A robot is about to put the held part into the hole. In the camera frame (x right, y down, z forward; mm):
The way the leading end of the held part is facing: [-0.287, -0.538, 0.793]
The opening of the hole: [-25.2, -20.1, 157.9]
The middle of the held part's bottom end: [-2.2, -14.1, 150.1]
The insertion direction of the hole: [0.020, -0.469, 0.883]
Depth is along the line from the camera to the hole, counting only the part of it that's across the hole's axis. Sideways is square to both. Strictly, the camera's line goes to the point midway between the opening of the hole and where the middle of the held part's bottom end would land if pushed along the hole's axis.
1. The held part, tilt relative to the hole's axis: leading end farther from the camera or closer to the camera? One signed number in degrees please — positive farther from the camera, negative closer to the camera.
-1
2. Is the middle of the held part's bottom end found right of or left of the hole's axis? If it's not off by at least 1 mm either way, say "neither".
Right
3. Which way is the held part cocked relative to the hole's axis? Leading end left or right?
Left
